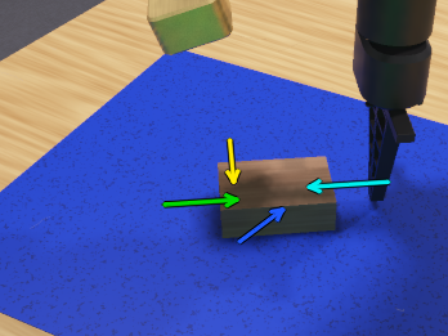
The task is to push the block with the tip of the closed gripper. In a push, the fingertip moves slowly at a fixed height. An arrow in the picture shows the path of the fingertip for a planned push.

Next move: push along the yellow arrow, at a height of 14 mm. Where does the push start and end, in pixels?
From [229, 140] to [233, 181]

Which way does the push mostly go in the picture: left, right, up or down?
down

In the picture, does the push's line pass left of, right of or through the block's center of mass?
Left of it

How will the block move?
It slides, and turns counterclockwise by about 15° (seen from above).
